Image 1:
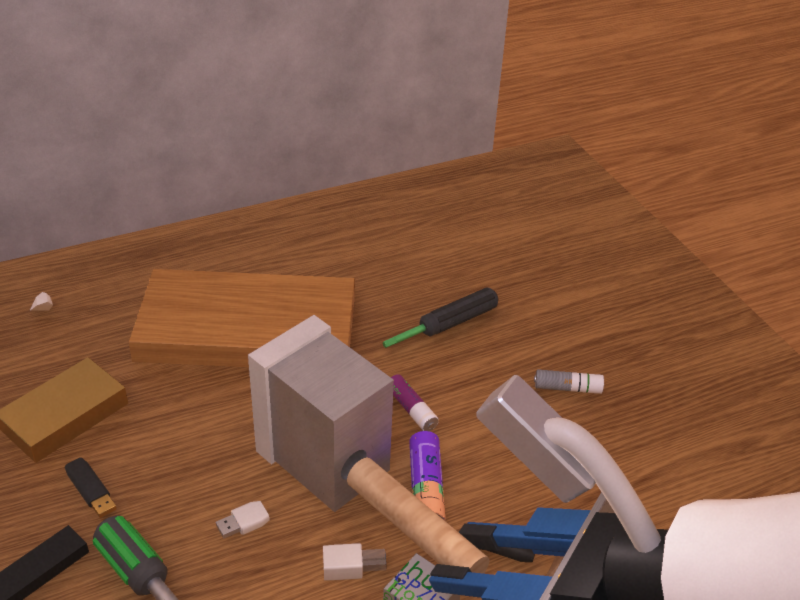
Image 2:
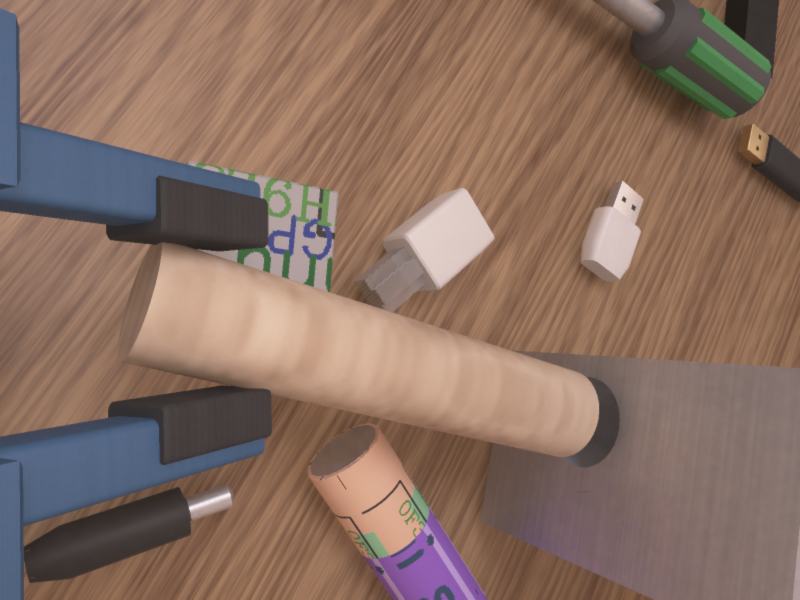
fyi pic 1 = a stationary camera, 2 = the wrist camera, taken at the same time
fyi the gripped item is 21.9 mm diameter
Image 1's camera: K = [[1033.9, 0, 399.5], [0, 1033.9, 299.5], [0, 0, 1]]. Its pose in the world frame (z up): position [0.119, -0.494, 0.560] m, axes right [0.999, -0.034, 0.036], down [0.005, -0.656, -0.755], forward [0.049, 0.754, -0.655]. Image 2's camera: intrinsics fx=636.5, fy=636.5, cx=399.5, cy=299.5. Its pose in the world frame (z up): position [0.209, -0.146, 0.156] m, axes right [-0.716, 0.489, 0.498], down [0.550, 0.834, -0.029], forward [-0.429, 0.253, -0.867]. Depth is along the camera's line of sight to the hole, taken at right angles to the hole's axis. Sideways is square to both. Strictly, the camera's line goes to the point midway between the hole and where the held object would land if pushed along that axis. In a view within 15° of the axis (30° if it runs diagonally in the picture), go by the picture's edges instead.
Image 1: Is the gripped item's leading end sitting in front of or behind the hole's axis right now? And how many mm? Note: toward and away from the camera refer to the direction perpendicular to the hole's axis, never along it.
0.3 mm in front
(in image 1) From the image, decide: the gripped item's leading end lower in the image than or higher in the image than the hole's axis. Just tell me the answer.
lower
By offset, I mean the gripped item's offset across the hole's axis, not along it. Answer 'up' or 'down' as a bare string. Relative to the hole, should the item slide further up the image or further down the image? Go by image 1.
up
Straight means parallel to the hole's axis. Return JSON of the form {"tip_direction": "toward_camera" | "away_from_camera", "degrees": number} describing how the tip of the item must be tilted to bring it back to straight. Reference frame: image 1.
{"tip_direction": "toward_camera", "degrees": 3}
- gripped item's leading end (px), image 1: (359, 471)
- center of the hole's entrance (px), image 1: (353, 464)
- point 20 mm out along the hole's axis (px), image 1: (375, 482)
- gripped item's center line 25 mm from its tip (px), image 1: (385, 494)
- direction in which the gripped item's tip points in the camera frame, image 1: [-0.68, -0.47, 0.57]
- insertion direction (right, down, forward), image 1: [-0.71, -0.48, 0.51]
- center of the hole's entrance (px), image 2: (583, 421)
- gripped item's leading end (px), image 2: (563, 413)
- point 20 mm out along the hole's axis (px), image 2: (524, 410)
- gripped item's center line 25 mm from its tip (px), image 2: (490, 393)
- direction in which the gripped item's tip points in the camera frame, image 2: [0.82, 0.27, 0.51]
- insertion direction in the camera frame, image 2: [0.85, 0.23, 0.48]
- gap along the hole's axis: 6.9 mm
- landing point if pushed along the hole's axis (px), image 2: (583, 416)
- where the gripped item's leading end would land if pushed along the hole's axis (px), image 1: (352, 465)
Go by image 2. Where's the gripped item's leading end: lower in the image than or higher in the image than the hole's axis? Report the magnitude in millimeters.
1.1 mm higher
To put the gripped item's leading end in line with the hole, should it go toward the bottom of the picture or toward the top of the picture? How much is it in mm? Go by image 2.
1.1 mm down
